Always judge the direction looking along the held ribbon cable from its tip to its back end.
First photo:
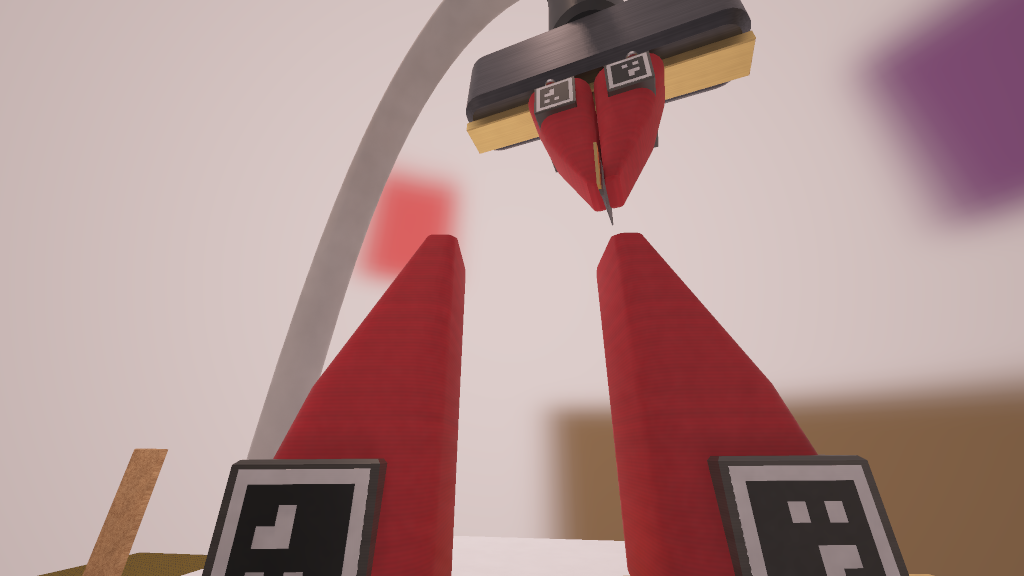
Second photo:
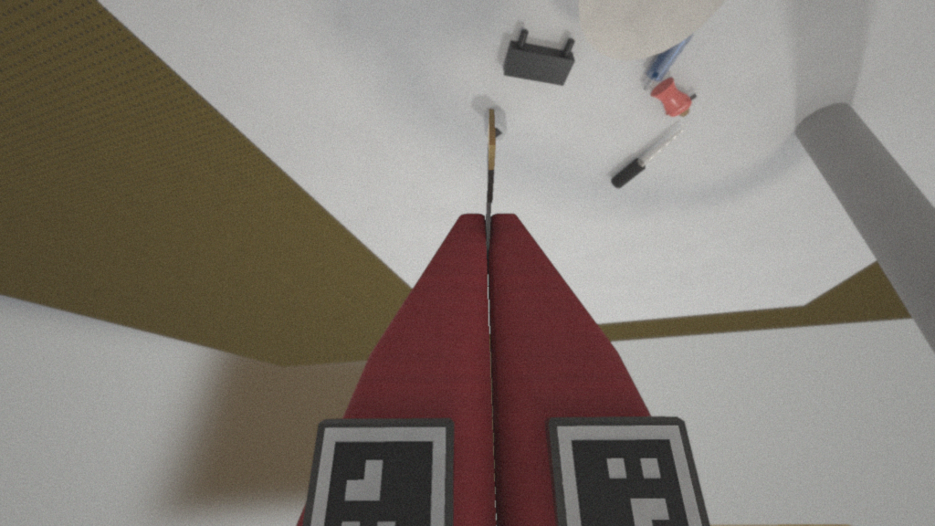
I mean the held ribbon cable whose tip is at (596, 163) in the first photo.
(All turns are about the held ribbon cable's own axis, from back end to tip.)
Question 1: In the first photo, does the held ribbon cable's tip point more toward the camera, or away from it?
toward
